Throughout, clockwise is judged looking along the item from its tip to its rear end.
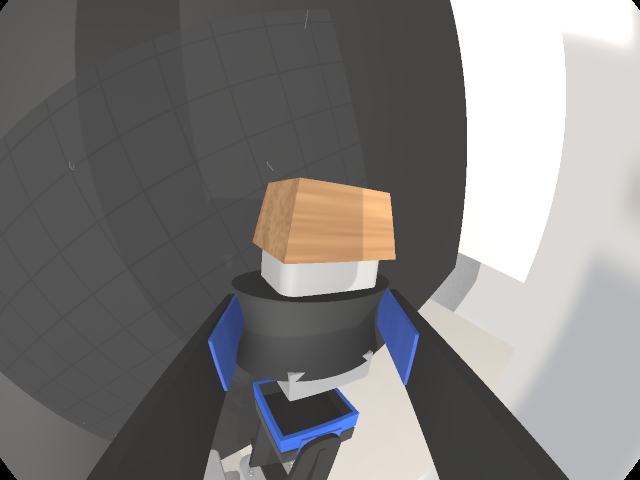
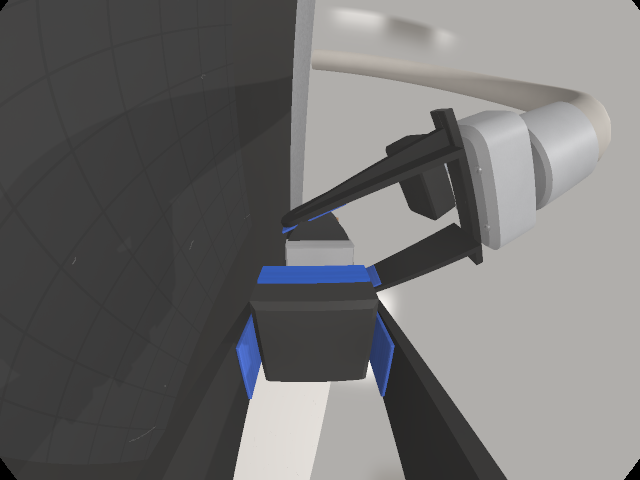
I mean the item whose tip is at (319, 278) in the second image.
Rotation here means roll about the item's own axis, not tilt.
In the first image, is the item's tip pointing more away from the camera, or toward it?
Away

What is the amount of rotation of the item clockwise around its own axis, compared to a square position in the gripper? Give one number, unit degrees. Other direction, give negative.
27.5

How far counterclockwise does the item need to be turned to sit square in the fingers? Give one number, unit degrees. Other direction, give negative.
27.5
